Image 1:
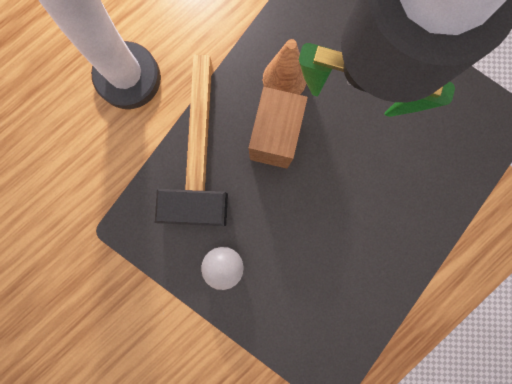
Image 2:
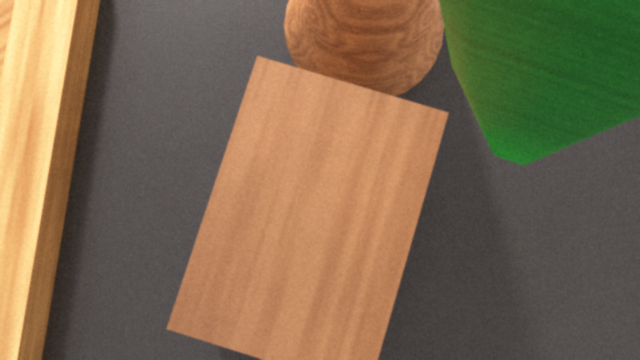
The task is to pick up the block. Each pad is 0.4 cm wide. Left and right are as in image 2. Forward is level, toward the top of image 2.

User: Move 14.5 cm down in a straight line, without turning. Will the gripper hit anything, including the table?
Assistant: Yes.
